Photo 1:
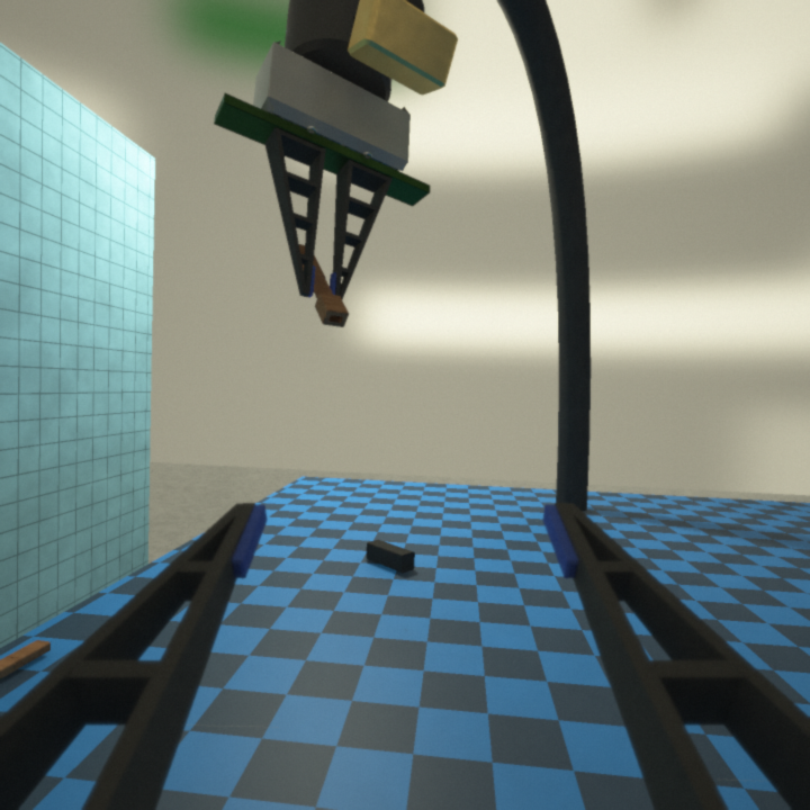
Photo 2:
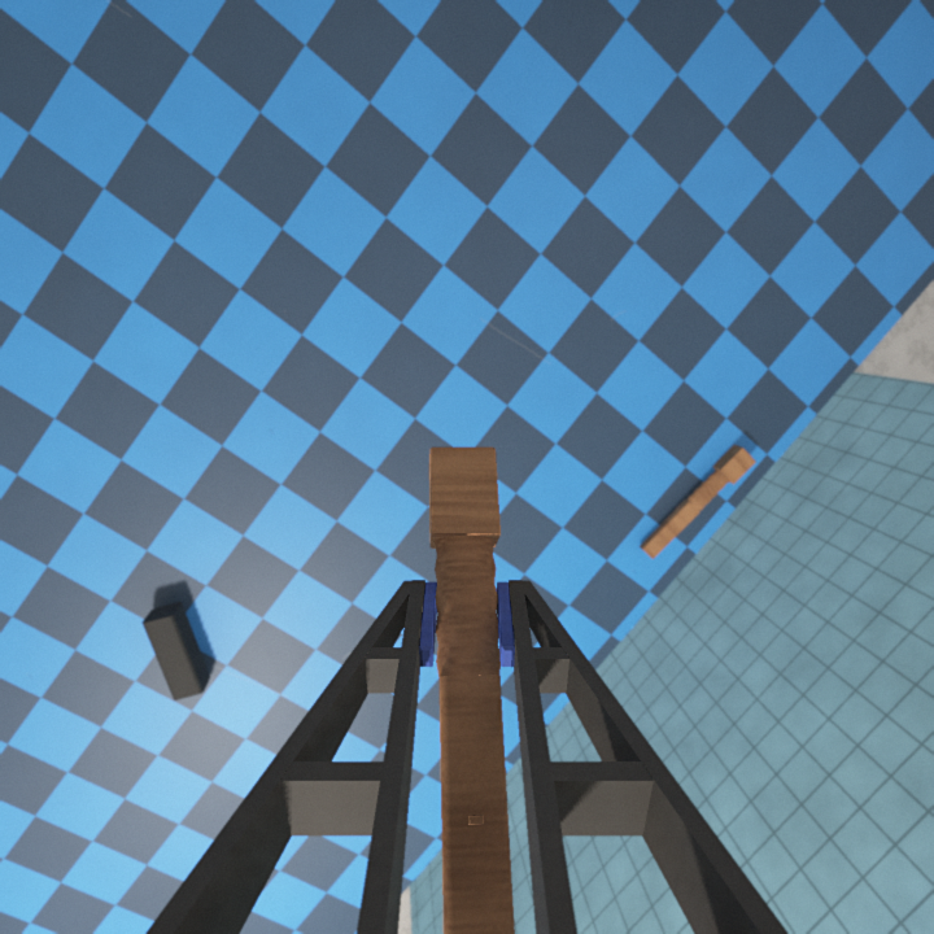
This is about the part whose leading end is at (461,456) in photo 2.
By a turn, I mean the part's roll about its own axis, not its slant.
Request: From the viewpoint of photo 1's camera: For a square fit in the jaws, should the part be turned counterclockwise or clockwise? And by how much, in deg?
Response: 4.8 degrees clockwise
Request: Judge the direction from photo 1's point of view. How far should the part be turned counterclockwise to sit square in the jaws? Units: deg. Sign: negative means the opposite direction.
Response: -4.8
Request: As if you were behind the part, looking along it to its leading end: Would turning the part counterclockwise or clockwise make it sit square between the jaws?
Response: Counterclockwise
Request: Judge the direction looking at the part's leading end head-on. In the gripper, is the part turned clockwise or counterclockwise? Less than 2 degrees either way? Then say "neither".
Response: Counterclockwise
